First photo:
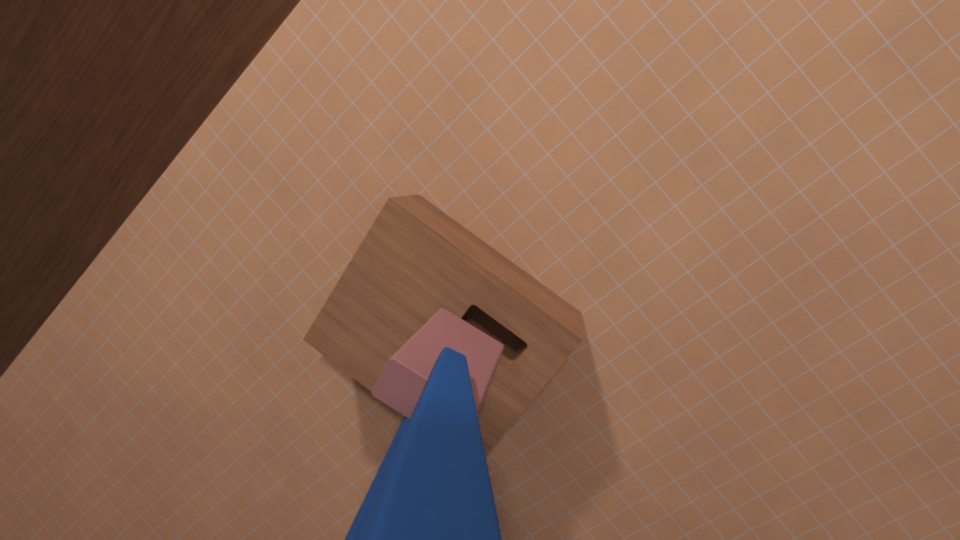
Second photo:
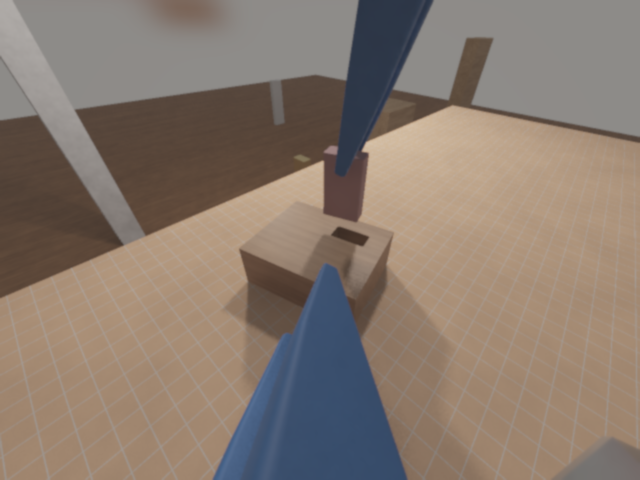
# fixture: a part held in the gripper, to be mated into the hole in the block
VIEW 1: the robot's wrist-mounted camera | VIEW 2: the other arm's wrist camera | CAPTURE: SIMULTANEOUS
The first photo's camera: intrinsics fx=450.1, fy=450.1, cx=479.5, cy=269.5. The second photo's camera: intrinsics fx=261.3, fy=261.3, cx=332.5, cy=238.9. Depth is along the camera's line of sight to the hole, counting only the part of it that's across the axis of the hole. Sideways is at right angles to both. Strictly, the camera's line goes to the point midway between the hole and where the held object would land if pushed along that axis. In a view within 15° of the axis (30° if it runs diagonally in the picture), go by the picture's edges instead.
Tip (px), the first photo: x=464, y=340
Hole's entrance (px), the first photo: x=490, y=337
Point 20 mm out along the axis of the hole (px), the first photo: x=481, y=355
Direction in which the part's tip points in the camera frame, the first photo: [0.20, -0.20, 0.96]
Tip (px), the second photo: x=342, y=213
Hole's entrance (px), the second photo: x=350, y=235
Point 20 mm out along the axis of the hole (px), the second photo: x=352, y=216
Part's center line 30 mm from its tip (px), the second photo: x=344, y=179
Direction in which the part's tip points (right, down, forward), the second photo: [-0.03, 0.76, 0.65]
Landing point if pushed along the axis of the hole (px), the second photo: x=341, y=232
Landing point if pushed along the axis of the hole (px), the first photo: x=475, y=324
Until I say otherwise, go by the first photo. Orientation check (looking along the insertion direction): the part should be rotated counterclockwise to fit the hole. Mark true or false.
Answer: False
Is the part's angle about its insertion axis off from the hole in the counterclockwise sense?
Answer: Yes.
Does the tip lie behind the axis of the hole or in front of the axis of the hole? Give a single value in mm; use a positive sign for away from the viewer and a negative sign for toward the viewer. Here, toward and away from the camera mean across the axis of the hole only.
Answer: -1.2
